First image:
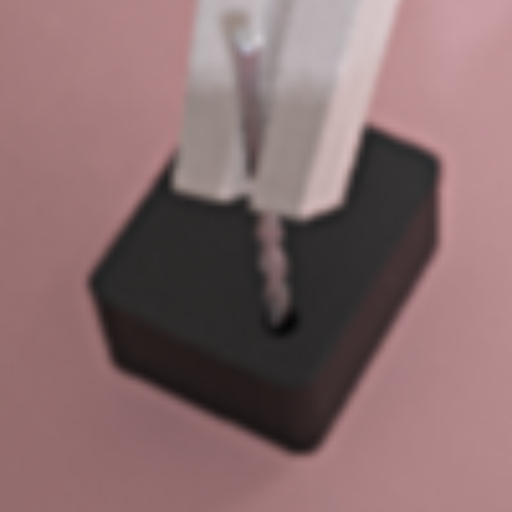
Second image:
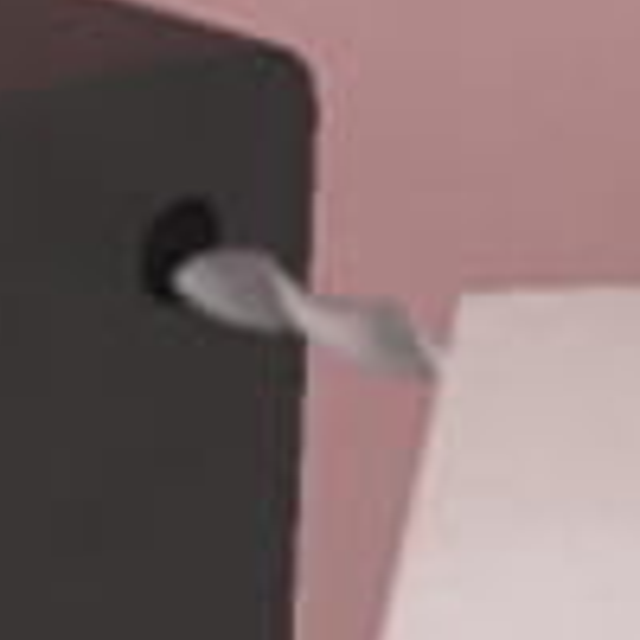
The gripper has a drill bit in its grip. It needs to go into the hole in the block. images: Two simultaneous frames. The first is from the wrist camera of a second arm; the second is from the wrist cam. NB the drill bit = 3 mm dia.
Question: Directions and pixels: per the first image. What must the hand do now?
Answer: It's lined up and straight, so push it straight in.
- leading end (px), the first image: (277, 314)
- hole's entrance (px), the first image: (281, 320)
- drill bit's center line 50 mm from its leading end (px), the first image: (249, 73)
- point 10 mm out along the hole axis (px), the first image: (276, 280)
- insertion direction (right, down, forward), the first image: [0.02, 0.52, 0.85]
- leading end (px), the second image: (202, 270)
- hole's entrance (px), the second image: (184, 251)
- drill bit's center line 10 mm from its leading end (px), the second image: (381, 336)
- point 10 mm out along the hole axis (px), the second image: (362, 315)
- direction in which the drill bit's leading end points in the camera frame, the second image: [-0.78, -0.21, 0.58]
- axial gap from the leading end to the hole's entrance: 1 mm
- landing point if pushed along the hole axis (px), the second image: (183, 263)
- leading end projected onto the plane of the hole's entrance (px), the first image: (278, 319)

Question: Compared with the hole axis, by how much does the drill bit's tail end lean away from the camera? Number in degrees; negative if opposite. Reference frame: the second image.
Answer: 0.0
